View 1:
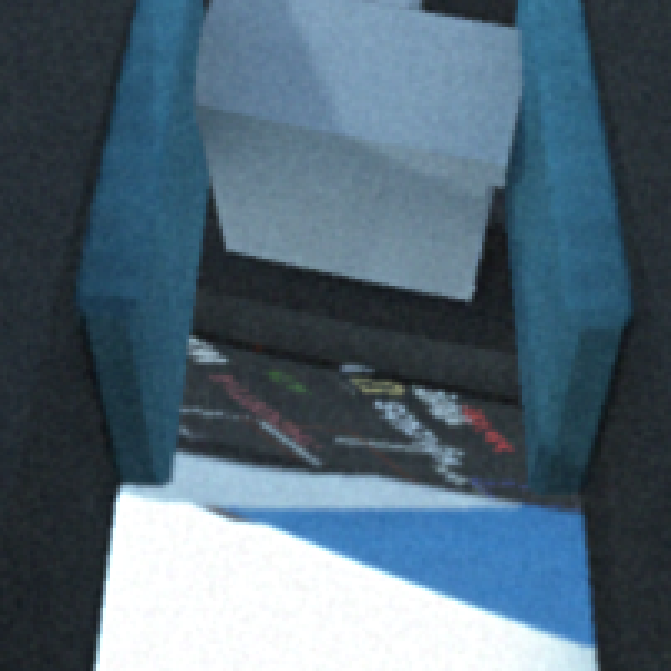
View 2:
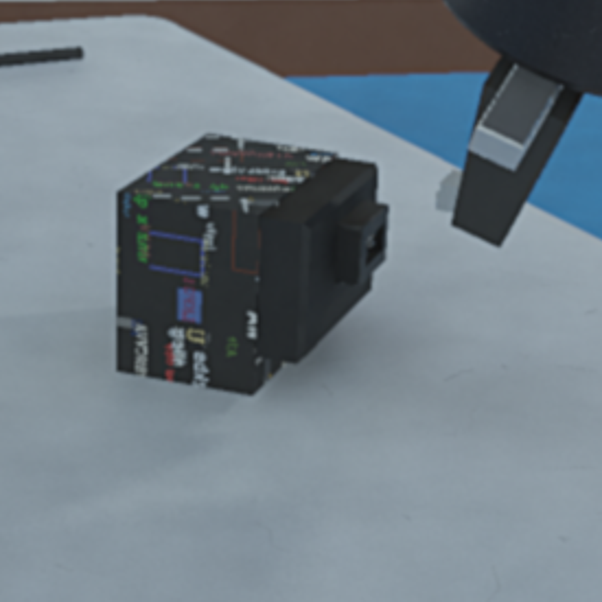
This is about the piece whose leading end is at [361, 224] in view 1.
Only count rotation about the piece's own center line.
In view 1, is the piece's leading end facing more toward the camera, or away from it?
Away
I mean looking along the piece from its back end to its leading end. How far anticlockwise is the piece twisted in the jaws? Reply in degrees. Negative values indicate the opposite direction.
-12
